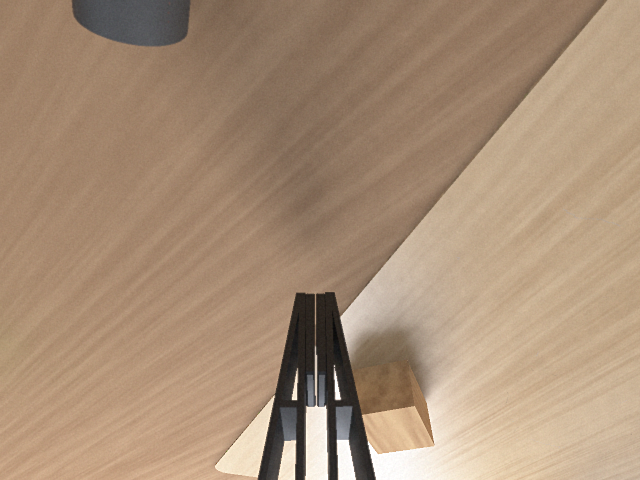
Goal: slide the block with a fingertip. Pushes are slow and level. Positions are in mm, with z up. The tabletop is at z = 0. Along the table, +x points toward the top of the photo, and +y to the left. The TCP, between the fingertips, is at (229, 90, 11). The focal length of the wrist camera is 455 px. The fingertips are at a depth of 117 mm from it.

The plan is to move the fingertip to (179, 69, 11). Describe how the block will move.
It slides along with almost no turn.

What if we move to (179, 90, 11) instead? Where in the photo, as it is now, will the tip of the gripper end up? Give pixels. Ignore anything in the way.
(316, 400)

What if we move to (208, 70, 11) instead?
(384, 353)

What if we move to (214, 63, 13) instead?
(411, 349)

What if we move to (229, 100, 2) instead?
(277, 283)
